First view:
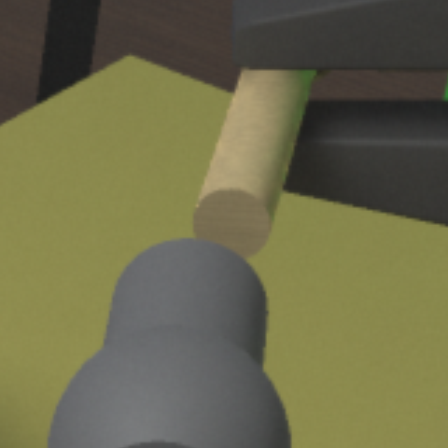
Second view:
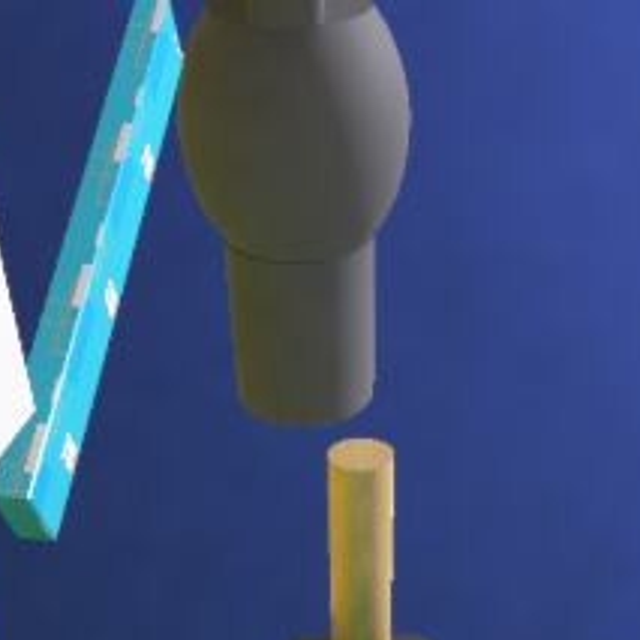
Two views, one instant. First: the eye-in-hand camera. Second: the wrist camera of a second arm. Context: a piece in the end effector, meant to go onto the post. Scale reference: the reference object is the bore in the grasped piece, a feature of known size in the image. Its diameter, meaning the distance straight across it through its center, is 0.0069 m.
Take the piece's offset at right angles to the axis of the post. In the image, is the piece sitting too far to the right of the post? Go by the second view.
No

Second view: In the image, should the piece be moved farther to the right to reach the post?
Yes

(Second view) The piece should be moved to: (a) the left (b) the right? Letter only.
b

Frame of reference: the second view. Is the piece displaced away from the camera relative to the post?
Yes

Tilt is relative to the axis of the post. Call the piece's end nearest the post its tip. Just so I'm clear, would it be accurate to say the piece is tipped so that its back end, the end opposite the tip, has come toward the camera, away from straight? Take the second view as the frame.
Yes

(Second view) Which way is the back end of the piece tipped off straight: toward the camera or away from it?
The back end is tipped toward the camera.

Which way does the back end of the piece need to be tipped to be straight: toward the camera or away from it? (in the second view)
The back end needs to be tipped away from the camera.
